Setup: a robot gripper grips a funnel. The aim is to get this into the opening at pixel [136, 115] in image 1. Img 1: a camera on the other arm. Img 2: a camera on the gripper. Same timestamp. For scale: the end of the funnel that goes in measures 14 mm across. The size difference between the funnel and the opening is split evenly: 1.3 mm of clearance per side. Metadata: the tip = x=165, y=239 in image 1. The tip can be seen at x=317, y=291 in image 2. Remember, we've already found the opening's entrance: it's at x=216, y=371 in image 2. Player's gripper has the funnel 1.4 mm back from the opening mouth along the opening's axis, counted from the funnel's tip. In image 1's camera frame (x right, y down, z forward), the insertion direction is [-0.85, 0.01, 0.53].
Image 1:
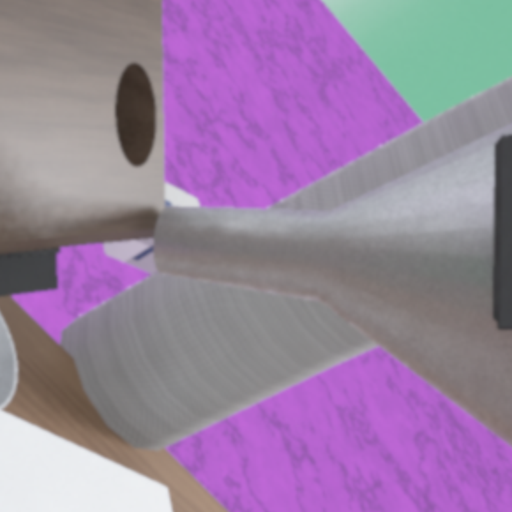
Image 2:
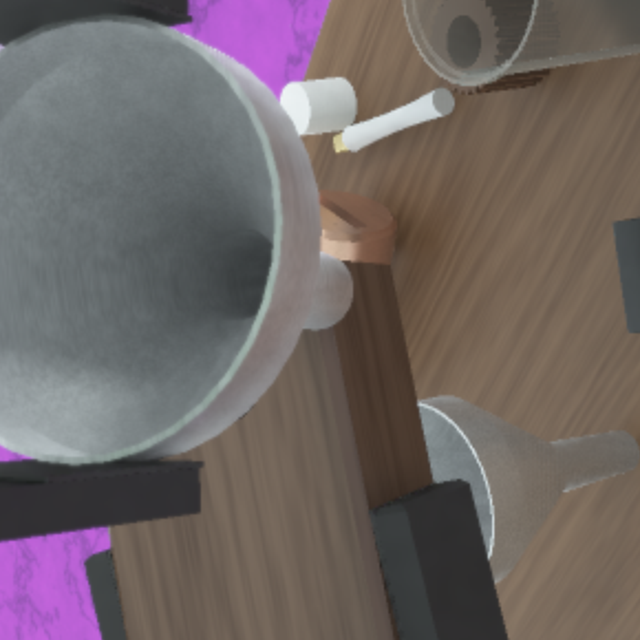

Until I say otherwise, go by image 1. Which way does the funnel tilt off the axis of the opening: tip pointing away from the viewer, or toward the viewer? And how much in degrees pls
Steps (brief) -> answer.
Tip at x=165, y=239
30 mm back along its center line: x=353, y=259
If it were straight, that would be at x=352, y=241
The difference has a component of 1.9 px away from the viewer
At about 1.69 px/mm, that's 1.9 / 1.69 = 1.1 mm
Its tail end leans asin(1.1 / 30) = 2° that way, so its tip points toward the viewer
Answer: Toward, 2°
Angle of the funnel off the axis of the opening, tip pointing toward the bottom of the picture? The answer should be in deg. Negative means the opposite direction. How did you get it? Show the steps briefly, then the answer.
Tip at x=165, y=239
30 mm back along its center line: x=353, y=259
If it were straight, that would be at x=352, y=241
The difference has a component of 18.0 px toward the bottom of the picture
At about 6.59 px/mm, that's 18.0 / 6.59 = 2.7 mm
Its tail end leans asin(2.7 / 30) = 5° that way, so its tip points toward the top of the picture
Answer: -5
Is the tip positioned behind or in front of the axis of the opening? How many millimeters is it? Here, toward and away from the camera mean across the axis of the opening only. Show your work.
Image 1: tip at x=165, y=239, opening at x=136, y=115
Image 2: tip at x=317, y=291, opening at x=216, y=371
Let g be the gap along the axis, d the offset away from image 1's camera, and s the offset downward in image 1
s ≈ 20.2 mm
In image 1 it looks 3.9 mm out along the axis: 0.92 g + 0.39 d - 0.02 s = 3.9
In image 2 it looks -11.5 mm across the axis (down is positive): -0.98 d - 0.2 s = -11.5
Solving: g = 1.5 mm, d = 7.6 mm
Answer: Behind, 7.6 mm
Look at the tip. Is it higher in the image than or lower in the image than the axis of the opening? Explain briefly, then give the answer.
Tip at x=165, y=239, opening at x=136, y=115
Gap along the axis ≈ 1.4 mm
Pushed straight in, it lands at x=157, y=239
Its miss has a component of 125.1 px toward the bottom of the picture
Scale that way ≈ 6.18 px/mm
Offset = 125.1 / 6.18 = 20.2 mm
Answer: Lower
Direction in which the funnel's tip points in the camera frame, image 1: [-0.87, -0.08, 0.49]
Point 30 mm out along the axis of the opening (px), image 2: x=102, y=373
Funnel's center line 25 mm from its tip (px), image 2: x=240, y=274
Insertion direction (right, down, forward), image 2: [0.63, 0.00, 0.78]
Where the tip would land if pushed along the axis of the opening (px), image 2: x=321, y=291
